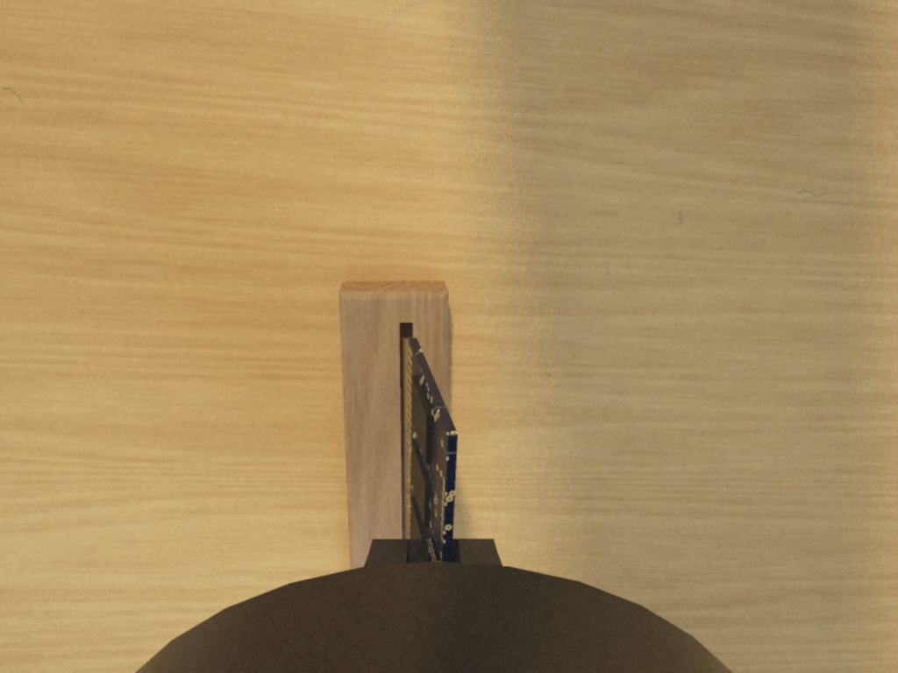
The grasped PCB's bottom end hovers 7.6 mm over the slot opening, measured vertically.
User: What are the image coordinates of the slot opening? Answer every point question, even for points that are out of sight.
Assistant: (407, 477)

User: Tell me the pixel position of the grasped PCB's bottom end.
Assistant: (410, 488)

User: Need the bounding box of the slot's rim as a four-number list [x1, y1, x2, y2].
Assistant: [399, 323, 414, 609]

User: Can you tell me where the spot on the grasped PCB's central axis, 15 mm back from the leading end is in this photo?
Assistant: (423, 534)

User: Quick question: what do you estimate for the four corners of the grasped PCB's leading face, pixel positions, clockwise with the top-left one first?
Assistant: (408, 344), (416, 344), (413, 603), (406, 604)

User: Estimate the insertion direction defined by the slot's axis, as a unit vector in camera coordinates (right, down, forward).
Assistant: [-0.10, -0.28, 0.95]

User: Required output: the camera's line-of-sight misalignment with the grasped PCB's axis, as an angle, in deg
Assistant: 39

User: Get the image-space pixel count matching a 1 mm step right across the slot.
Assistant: 4.3

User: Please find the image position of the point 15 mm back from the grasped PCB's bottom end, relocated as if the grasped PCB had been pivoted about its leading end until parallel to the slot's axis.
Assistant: (413, 527)

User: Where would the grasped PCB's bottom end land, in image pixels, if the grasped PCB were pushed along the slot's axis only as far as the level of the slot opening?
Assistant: (409, 471)

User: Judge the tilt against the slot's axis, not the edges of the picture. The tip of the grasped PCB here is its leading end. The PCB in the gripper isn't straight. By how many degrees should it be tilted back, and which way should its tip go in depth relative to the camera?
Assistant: 8°, tip away from the camera

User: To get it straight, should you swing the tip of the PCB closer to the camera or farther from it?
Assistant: farther

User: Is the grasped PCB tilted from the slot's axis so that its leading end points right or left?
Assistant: left

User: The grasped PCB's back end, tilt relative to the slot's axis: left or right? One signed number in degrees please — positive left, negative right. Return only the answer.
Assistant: -7

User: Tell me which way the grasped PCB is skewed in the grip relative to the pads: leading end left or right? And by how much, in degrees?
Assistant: 12° left

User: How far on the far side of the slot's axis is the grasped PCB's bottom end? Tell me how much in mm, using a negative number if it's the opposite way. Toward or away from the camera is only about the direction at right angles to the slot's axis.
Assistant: -1.4

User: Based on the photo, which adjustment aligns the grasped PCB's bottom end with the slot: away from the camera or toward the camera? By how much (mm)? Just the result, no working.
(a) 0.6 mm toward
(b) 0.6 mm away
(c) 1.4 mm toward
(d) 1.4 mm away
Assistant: d
